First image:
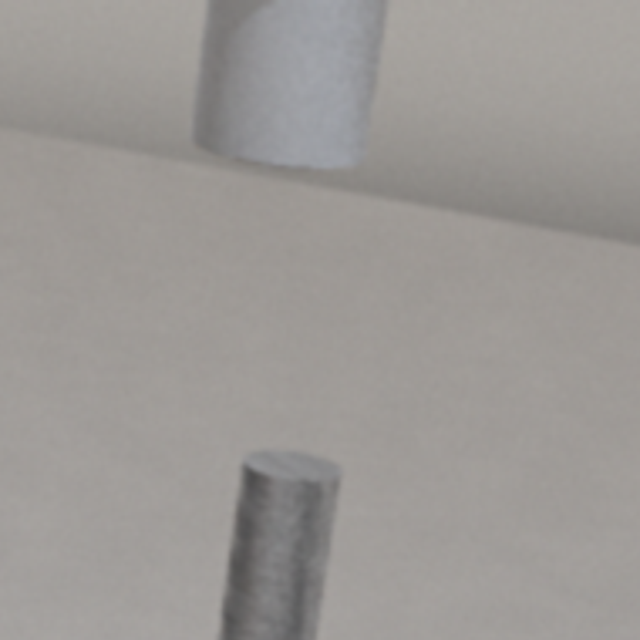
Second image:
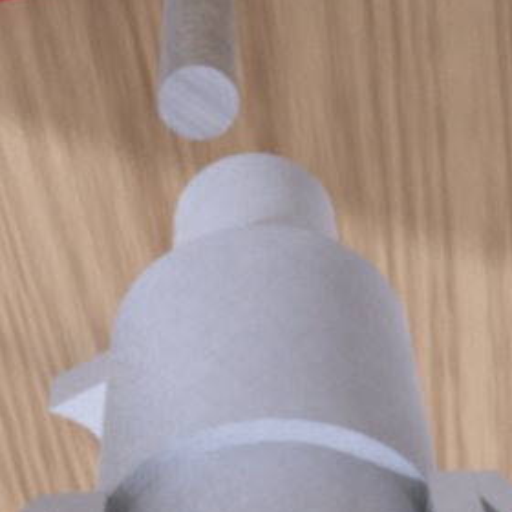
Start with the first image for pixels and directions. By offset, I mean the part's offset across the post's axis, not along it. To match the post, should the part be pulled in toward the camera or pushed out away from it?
Pulled in
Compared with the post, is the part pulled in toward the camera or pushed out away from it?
Pushed out
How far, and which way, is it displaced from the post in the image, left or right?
4.6 mm left
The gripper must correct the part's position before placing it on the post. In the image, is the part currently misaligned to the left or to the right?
To the left
